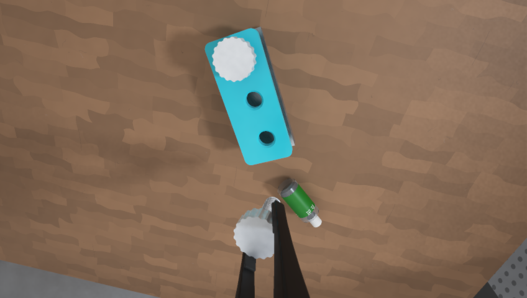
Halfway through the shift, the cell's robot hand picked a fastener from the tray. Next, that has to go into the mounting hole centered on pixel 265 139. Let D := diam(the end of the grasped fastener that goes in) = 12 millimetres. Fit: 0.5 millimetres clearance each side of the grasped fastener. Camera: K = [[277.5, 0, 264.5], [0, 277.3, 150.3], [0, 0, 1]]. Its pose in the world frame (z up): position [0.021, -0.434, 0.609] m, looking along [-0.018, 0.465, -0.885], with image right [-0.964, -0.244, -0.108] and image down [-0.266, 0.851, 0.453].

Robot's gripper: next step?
Tilt the fastener's back end 8 deg right and 3 deg away from the camera, pivoting on its tip. Move the fastener 18.0 mm left and 31.8 mm toward the camera. Then guide it straight in.
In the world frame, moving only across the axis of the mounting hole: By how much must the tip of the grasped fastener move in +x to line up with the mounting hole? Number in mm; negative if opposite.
19.0
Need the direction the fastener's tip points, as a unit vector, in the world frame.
[-0.18, 0.12, -0.98]
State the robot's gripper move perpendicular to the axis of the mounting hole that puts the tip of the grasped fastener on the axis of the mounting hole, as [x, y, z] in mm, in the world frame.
[19.0, -31.1, -2.9]
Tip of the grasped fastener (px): x=273, y=203
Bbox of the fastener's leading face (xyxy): [265, 196, 280, 210]
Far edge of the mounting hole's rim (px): x=264, y=146
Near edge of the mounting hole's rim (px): x=267, y=131
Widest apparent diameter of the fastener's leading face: 16 px
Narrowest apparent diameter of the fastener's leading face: 14 px
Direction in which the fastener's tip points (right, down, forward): [0.25, -0.29, 0.92]
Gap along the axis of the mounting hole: 39.8 mm
